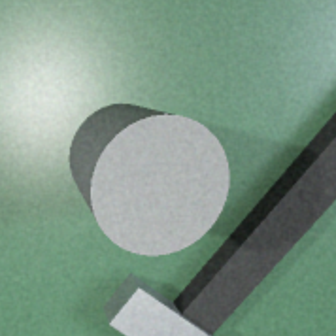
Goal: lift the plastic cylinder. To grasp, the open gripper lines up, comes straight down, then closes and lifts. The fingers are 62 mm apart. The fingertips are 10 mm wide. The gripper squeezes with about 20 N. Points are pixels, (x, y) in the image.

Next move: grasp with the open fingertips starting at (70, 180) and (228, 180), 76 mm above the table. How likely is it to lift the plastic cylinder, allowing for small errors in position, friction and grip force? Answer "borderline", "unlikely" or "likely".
likely
